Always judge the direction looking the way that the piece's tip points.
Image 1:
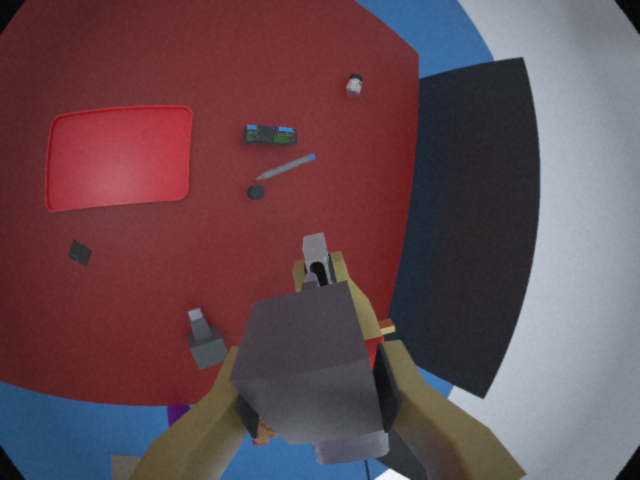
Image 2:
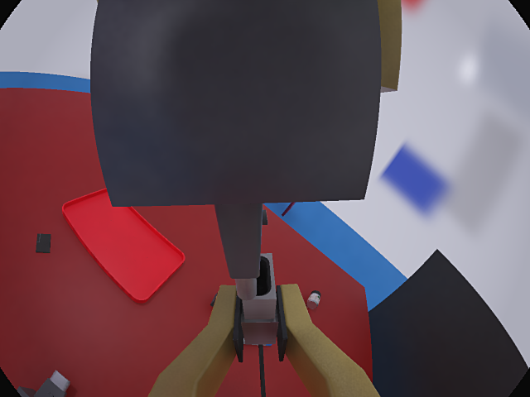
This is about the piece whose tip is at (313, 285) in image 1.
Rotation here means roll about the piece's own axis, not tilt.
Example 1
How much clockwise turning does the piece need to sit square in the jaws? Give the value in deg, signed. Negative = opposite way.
14
